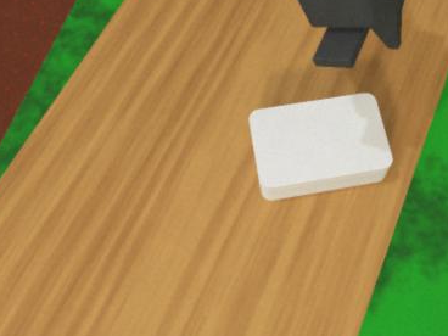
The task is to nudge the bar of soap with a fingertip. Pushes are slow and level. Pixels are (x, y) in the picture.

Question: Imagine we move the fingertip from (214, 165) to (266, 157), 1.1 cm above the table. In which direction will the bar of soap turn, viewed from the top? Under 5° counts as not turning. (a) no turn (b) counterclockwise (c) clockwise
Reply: a
